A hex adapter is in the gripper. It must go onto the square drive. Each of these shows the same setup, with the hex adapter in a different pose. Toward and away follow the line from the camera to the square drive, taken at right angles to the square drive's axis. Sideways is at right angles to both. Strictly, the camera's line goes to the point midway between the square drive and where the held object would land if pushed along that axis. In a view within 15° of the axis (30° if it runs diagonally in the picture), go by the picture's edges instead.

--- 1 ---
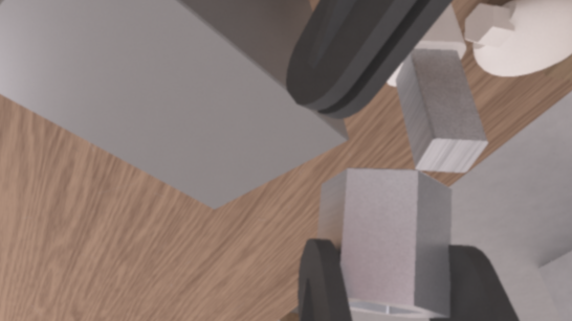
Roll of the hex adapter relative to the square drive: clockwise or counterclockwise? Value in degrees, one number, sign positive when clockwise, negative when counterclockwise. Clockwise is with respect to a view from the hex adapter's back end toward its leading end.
10.5

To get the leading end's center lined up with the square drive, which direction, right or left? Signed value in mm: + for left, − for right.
-15

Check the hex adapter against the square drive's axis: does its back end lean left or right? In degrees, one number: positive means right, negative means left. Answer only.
-12.8

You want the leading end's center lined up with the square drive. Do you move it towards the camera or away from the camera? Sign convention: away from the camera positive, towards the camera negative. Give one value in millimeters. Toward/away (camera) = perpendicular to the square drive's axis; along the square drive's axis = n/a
15

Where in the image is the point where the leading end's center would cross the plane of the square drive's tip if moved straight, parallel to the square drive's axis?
[374, 133]

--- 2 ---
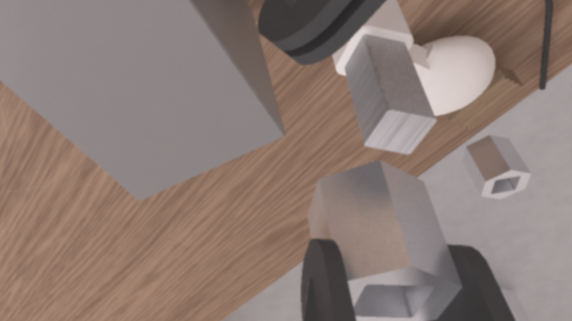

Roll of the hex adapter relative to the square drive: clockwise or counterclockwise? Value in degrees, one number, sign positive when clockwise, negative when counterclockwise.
-12.1

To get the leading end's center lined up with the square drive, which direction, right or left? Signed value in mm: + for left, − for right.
-12

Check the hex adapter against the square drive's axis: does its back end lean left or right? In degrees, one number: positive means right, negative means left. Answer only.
0.9

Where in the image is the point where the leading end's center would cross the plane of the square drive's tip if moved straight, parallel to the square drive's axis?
[349, 143]

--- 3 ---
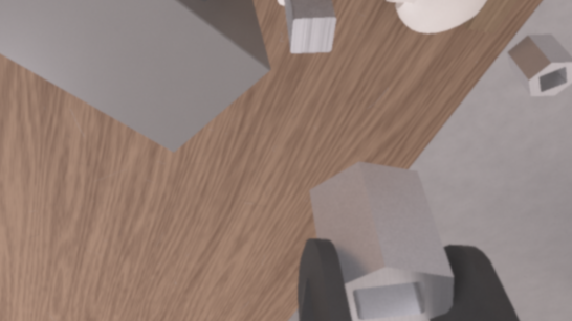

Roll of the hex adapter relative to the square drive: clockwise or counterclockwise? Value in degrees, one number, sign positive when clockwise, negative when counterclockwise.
-14.5

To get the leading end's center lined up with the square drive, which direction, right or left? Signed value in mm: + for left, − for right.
5

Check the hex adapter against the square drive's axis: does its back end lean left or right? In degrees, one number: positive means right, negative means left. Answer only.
1.2

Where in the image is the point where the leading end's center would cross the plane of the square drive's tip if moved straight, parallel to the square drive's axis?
[329, 36]

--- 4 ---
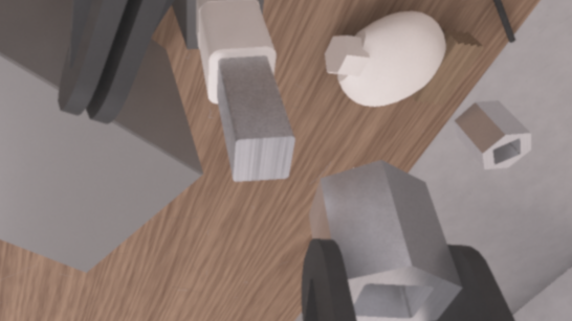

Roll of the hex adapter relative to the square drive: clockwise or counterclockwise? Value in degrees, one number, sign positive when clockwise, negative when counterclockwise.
1.9

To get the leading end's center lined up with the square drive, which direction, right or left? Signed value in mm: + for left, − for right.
18

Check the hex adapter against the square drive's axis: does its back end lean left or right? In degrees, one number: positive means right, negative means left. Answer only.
-6.9

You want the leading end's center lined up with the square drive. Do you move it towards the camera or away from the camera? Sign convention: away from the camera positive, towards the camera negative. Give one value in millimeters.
-20

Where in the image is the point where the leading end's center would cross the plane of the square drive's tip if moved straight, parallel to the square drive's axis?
[361, 190]

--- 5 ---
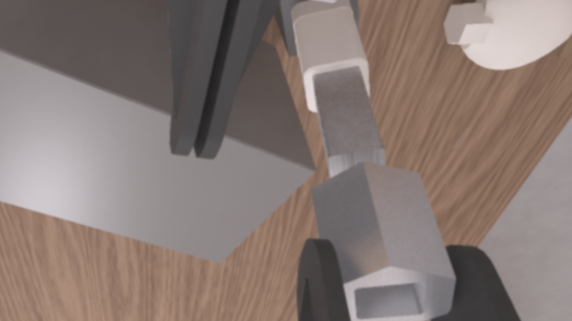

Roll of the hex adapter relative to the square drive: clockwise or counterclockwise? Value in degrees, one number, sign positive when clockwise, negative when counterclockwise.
0.0

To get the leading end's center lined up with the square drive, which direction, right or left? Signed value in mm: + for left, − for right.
0

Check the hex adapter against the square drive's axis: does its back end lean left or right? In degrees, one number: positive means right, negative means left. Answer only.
0.0

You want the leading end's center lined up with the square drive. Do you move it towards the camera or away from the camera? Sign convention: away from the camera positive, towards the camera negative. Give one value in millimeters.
0

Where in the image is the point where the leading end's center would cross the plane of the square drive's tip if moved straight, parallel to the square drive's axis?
[357, 170]

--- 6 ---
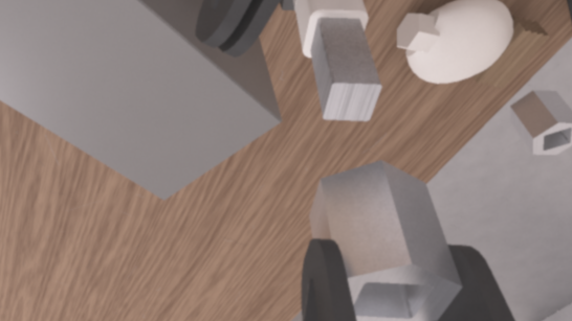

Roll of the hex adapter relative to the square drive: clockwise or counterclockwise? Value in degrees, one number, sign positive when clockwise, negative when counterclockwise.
0.0

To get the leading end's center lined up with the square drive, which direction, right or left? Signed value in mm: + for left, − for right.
-2

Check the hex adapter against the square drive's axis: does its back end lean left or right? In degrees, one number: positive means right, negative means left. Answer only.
0.5

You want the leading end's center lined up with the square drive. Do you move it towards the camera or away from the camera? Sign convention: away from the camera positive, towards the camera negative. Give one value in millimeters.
-2

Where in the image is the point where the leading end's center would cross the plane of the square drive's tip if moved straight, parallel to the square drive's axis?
[343, 109]

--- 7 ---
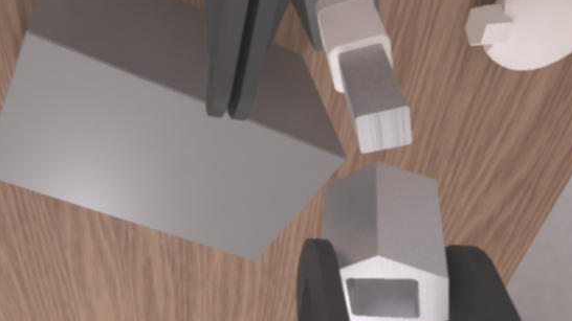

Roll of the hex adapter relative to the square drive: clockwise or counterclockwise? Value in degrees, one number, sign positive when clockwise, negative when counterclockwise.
1.2

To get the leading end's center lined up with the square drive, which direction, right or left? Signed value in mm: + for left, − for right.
-6

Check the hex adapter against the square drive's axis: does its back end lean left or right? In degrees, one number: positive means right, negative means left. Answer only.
-9.9

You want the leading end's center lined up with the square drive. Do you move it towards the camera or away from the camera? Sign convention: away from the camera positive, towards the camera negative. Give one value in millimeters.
-1

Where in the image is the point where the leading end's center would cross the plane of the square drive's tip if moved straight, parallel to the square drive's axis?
[363, 141]

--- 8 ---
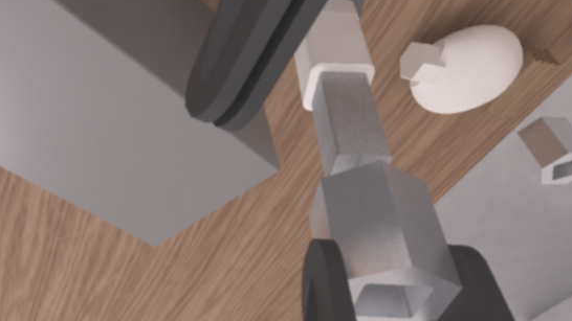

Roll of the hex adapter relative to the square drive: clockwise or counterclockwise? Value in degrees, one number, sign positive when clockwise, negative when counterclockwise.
0.0

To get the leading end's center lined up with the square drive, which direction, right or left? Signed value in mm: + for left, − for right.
0

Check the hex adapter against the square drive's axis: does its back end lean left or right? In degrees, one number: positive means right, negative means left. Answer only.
0.0

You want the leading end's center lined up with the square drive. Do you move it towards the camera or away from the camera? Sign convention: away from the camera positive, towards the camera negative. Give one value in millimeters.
0

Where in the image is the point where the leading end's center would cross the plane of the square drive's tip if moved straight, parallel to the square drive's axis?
[358, 173]
